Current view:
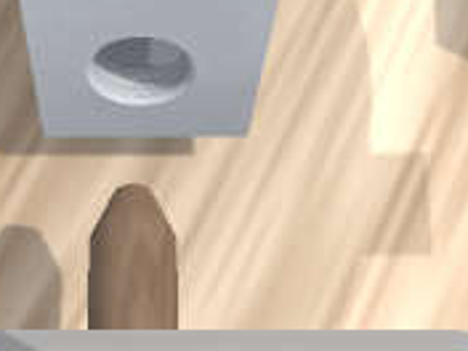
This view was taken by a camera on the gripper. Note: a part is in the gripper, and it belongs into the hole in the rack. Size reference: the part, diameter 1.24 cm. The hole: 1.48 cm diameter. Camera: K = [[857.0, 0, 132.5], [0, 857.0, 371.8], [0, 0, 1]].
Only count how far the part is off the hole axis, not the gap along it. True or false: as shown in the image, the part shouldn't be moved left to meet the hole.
True

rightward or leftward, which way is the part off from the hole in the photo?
leftward
